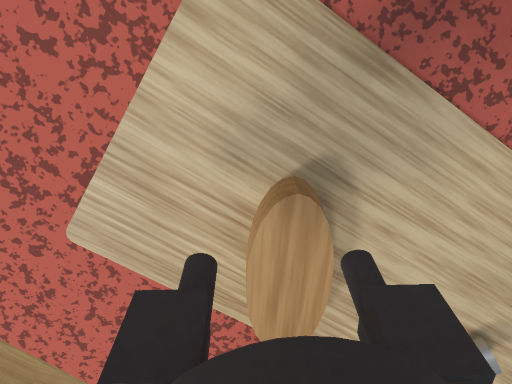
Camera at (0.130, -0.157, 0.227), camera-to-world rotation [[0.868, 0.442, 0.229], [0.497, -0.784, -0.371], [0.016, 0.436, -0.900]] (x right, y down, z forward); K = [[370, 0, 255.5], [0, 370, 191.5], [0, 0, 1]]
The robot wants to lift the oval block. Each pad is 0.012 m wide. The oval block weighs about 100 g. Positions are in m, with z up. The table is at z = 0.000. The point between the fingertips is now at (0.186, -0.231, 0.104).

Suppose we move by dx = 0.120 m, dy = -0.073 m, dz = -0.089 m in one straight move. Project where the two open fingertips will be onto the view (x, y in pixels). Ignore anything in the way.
(321, 323) and (386, 322)

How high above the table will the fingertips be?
0.015 m

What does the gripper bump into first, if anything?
The oval block

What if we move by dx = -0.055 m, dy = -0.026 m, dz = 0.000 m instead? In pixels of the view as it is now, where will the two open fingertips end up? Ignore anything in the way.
(65, 255) and (190, 252)

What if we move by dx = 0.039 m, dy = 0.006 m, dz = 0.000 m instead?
(306, 291) and (422, 288)

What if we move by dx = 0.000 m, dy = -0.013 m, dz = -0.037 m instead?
(211, 238) and (309, 236)

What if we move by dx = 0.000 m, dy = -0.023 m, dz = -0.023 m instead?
(199, 269) and (302, 267)
